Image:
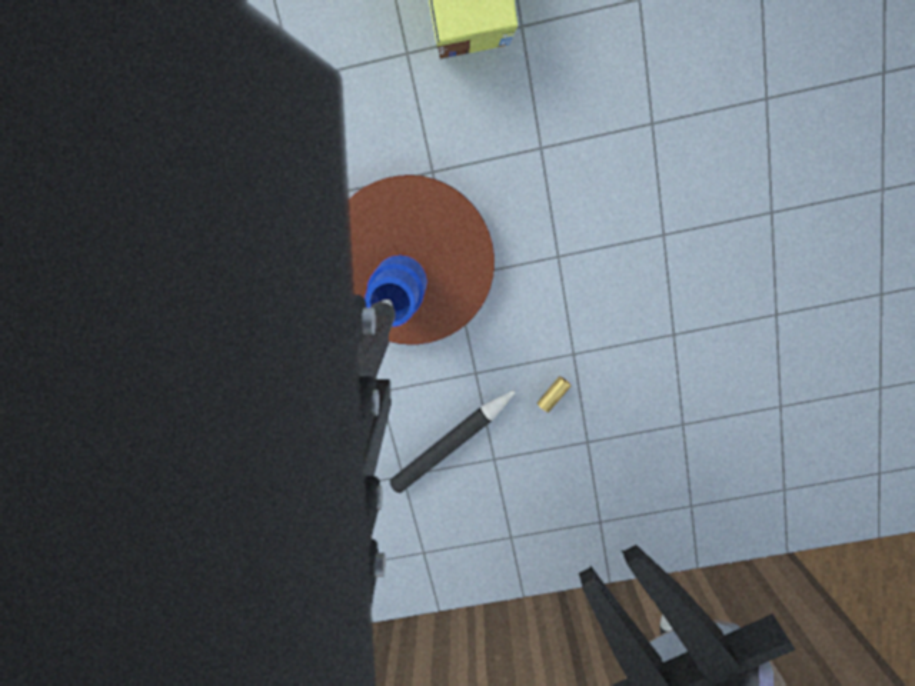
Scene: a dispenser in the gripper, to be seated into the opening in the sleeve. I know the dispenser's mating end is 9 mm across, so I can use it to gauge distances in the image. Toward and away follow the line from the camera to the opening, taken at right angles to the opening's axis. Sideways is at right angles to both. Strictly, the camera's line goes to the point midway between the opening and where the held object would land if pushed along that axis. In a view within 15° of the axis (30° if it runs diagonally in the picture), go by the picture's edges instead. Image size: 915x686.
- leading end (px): (388, 302)
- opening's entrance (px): (389, 302)
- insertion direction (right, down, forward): [0.01, -0.30, 0.95]
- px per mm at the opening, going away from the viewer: 2.5
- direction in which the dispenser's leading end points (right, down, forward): [0.00, -0.30, 0.95]
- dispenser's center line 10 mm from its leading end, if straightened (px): (384, 308)
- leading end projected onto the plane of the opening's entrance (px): (389, 298)
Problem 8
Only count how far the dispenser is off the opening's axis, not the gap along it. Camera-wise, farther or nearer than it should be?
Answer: Nearer
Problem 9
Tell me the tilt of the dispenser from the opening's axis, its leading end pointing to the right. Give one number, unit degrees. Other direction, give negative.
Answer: -0.3
